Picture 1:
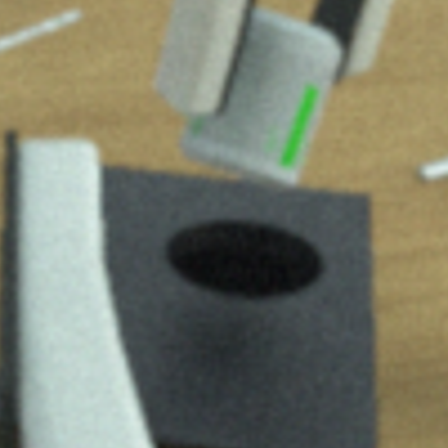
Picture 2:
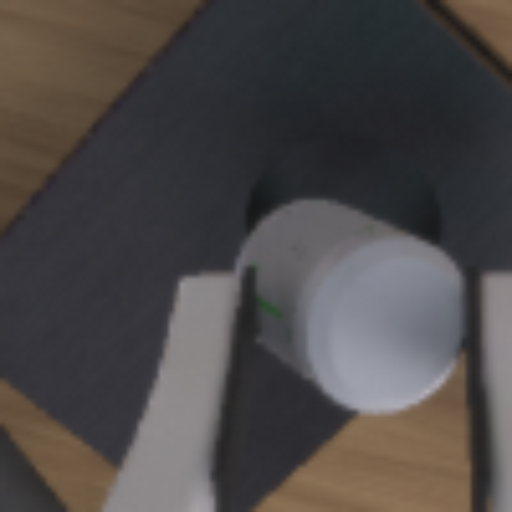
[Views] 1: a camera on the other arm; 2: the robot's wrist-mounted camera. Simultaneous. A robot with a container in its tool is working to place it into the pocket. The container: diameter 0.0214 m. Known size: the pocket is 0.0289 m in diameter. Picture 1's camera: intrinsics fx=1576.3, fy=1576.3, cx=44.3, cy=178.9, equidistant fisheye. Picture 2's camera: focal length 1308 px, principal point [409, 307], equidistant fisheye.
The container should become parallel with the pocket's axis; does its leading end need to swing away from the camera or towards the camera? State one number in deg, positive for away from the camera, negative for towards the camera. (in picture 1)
26
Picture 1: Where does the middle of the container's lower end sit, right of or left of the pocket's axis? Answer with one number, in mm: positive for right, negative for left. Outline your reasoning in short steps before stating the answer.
Leading end at [232, 175], pocket at [244, 257]
Gap along the axis ≈ 17.4 mm
Pushed straight in, it lands at [223, 262]
Its miss has a component of 20.4 px left
Scale that way ≈ 5.61 px/mm
Offset = 20.4 / 5.61 = 3.6 mm
Final answer: -3.6
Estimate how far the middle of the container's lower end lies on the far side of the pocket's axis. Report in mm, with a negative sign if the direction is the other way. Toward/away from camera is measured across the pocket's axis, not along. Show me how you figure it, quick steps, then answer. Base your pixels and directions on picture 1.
Picture 1: leading end at [232, 175], pocket at [244, 257]
Picture 2: leading end at [303, 274], pocket at [343, 228]
Let g be the gap along the axis, d the offset away from picture 1's camera, and s the offset to the right in picture 1
s ≈ -3.6 mm
In picture 1 it looks 13.9 mm out along the axis: 0.87 g + 0.49 d = 13.9
In picture 2 it looks 6.8 mm out along the axis: 0.39 g - 0.74 d + 0.54 s = 6.8
Solving: g = 17.5 mm, d = -2.6 mm
Final answer: -2.6
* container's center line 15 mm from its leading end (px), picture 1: [262, 93]
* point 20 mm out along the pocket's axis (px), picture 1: [256, 157]
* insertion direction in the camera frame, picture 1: [-0.04, 0.89, 0.45]
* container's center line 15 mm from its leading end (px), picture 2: [350, 303]
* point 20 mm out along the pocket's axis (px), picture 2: [336, 286]
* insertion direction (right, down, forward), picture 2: [0.00, -0.44, 0.90]
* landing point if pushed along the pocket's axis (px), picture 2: [312, 224]
